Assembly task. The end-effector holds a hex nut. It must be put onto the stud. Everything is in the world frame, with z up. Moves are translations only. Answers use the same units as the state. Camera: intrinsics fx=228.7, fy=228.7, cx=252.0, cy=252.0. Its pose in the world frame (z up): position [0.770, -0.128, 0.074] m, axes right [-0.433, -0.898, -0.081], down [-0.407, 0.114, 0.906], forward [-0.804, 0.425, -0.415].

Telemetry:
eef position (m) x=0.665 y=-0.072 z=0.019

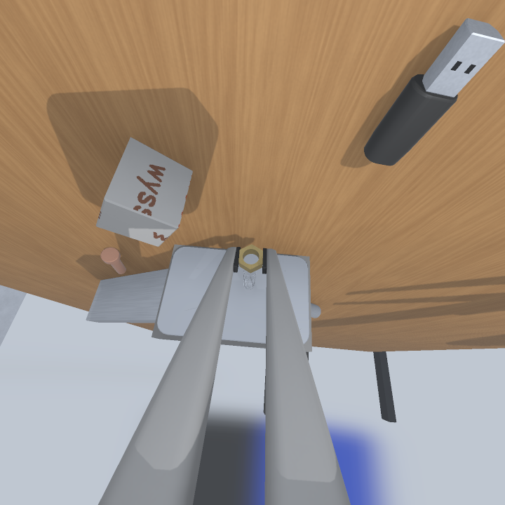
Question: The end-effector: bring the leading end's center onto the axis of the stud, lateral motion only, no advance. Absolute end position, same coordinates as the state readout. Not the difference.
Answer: x=0.665 y=-0.072 z=0.022
